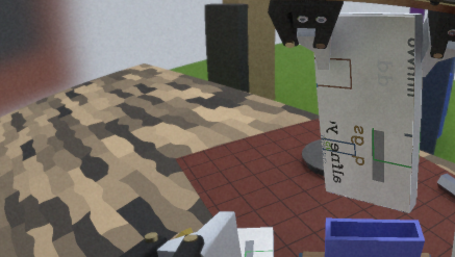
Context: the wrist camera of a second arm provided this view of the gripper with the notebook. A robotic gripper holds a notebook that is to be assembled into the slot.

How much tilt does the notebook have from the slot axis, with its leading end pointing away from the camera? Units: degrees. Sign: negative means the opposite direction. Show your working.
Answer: If it were straight, the notebook would be seen about 55° from end-on
It's seen about 57° from end-on
Its top leans 57 - 55 = 2° further from the camera, so its leading end points nearer to the camera
So: -2
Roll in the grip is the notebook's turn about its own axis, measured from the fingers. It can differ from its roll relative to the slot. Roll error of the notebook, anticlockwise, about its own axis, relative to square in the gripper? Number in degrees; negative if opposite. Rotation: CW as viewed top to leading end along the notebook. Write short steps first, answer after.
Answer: Across its leading end, its midline runs from [331, 187] to [411, 208]
Square in the fingers, that would run from [325, 200] to [413, 194]
So it's rolled about 32° clockwise
So: -32
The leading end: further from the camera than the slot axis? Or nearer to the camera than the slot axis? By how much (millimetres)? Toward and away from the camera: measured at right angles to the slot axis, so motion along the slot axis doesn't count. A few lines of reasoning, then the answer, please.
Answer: Leading end at [369, 197], slot at [374, 229]
Gap along the axis ≈ 30.8 mm
Pushed straight in, it lands at [365, 231]
Its miss has a component of 3.4 px nearer to the camera
Scale that way ≈ 0.87 px/mm
Offset = 3.4 / 0.87 = 3.9 mm
So: Nearer, 3.9 mm
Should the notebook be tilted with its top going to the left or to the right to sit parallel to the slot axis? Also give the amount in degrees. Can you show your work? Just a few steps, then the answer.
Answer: Leading end at [369, 197]
50 mm back along its center line: [368, 129]
If it were straight, that would be at [378, 130]
The difference has a component of 10.0 px to the left
At about 1.63 px/mm, that's 10.0 / 1.63 = 6.1 mm
Its top leans asin(6.1 / 50) = 7° that way, so its leading end points to the right
So: Right, 7°
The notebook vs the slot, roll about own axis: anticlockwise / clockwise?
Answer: Clockwise
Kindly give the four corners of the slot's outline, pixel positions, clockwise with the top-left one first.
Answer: [330, 221], [414, 222], [419, 237], [330, 236]
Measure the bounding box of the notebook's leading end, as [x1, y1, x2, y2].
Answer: [327, 184, 415, 213]
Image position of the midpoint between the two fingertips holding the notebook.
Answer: [372, 57]
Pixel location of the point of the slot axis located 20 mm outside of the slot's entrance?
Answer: [377, 208]
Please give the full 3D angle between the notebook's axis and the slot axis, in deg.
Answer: 7°
